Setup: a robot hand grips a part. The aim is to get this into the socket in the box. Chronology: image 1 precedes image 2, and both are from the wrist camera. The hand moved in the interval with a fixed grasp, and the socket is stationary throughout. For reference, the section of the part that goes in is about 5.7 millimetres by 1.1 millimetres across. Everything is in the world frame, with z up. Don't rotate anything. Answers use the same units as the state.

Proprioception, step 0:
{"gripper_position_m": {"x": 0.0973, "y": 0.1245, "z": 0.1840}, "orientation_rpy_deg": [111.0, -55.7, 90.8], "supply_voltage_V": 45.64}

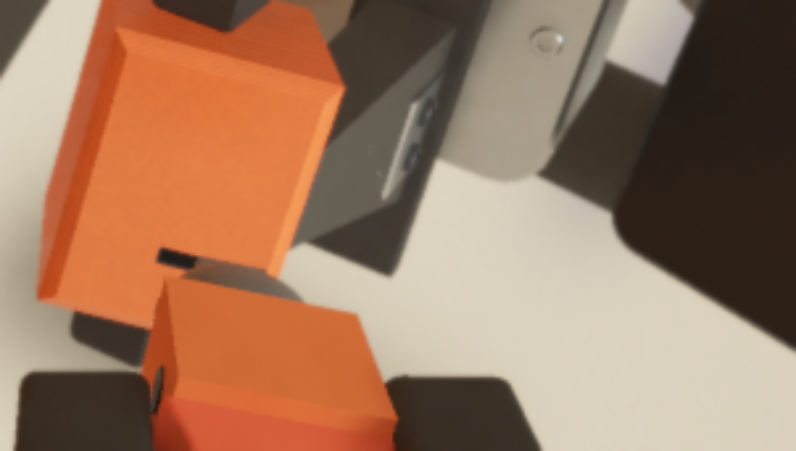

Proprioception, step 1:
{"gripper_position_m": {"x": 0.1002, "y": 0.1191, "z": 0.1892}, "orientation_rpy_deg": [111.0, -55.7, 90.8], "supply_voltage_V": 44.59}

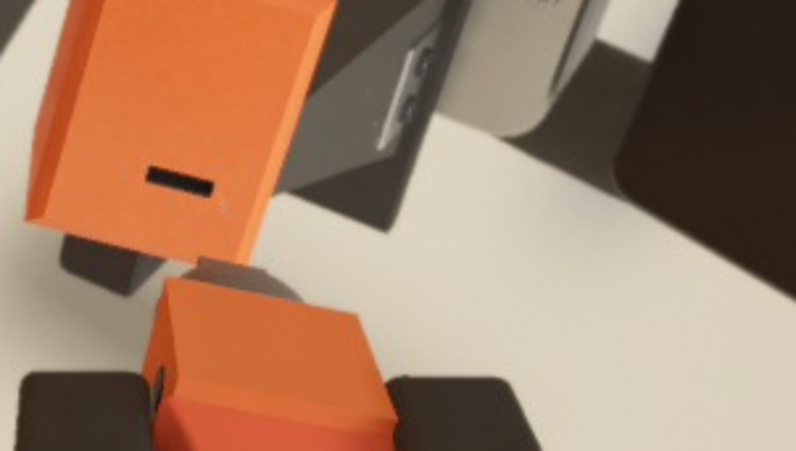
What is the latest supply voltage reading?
44.59 V
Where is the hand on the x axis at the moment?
0.1002 m
